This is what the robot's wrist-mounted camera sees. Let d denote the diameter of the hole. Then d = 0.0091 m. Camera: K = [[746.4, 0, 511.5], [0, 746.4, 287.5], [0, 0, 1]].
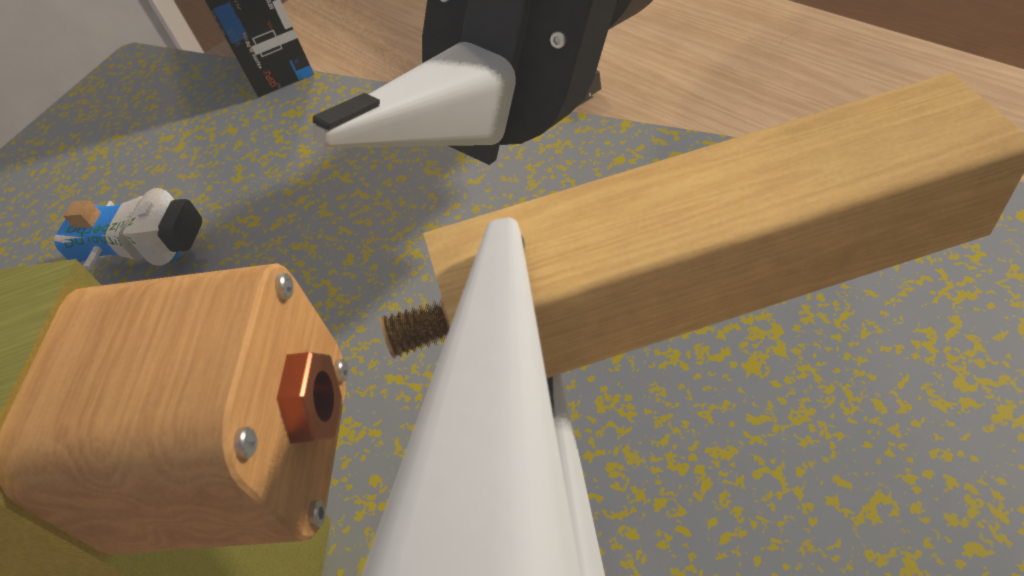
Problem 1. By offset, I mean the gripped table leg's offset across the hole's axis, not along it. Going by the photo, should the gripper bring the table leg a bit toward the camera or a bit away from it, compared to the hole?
A bit away from the camera, 2 mm.
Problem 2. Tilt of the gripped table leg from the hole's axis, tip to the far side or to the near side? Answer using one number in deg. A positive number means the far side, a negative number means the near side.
-11
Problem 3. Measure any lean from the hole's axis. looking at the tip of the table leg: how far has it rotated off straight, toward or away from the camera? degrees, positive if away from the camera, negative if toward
-11°
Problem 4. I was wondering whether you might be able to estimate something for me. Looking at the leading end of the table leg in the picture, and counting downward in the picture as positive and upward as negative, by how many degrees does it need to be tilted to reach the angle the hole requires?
-12°
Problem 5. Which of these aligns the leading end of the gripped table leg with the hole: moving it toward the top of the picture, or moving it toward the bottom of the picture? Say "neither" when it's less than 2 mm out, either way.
Down
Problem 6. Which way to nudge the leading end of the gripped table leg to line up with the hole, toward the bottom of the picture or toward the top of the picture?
Down
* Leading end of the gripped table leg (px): (386, 337)
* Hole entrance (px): (323, 396)
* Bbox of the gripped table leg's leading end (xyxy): [379, 316, 393, 358]
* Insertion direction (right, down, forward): [-0.98, 0.11, 0.14]
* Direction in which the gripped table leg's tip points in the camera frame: [-0.95, 0.30, -0.07]
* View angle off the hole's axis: 67 deg
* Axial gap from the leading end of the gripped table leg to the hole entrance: 13 mm
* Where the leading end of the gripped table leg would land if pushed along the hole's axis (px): (316, 345)
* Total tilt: 16 deg
